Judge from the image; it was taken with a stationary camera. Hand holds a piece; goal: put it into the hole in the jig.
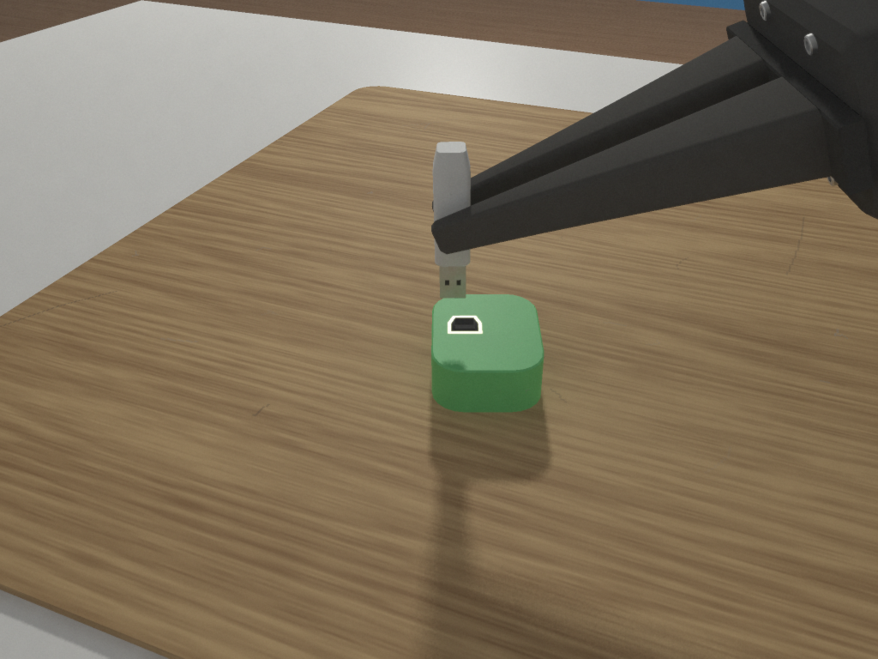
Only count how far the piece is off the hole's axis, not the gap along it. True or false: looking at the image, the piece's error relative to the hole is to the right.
False
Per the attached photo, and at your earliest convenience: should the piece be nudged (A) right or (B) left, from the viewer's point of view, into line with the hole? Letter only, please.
A
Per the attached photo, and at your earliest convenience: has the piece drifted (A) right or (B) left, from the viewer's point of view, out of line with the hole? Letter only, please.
B
